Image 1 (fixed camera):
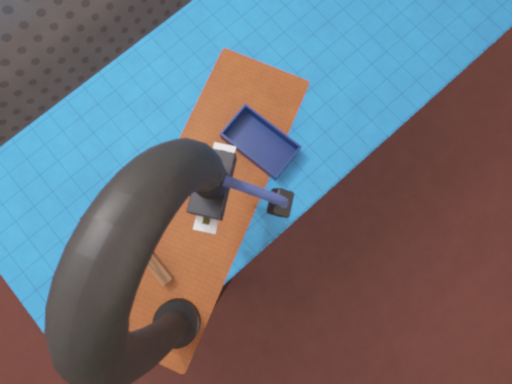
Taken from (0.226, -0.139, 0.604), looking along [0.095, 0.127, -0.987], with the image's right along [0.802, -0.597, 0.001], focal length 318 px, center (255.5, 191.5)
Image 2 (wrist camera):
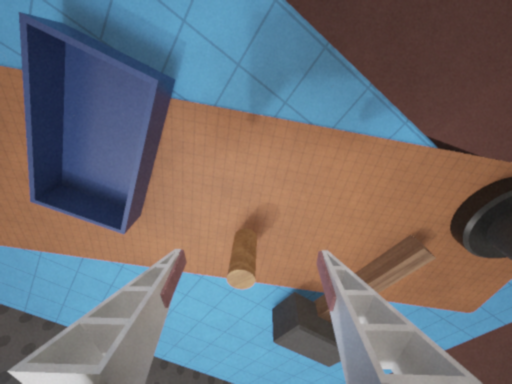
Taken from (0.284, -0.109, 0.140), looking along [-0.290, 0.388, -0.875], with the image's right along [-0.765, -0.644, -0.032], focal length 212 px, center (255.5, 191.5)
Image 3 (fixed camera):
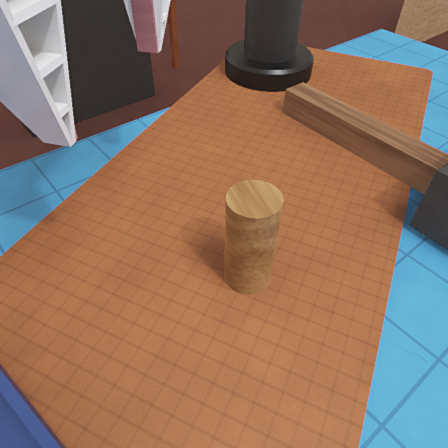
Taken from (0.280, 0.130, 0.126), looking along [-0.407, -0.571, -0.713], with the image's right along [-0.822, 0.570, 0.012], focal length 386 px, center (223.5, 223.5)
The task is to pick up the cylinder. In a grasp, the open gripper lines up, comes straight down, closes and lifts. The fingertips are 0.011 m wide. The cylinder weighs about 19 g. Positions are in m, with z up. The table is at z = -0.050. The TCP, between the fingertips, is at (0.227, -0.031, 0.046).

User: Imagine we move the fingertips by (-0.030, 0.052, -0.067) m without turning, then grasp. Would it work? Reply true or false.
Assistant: true

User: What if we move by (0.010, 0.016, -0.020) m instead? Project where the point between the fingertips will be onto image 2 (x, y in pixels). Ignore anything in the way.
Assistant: (226, 240)

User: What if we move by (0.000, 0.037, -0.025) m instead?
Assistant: (222, 257)

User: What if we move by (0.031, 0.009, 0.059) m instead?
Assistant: (151, 358)

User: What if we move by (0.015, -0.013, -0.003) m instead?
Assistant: (245, 227)

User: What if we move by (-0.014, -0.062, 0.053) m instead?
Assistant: (411, 299)

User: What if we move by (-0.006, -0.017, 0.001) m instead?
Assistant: (276, 246)

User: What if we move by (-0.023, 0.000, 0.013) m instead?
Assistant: (279, 292)

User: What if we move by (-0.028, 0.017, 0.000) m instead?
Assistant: (266, 290)
